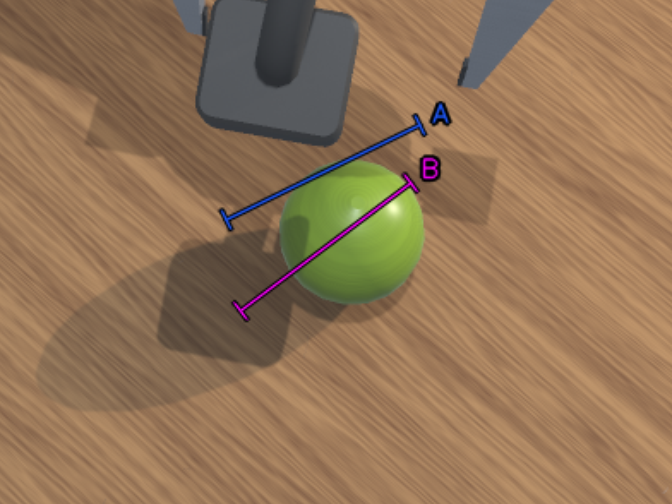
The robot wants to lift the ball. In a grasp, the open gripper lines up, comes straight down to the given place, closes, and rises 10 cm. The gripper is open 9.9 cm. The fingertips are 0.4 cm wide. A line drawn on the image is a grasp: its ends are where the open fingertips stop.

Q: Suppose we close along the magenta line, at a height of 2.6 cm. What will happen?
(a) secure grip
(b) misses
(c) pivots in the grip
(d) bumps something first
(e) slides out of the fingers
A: a
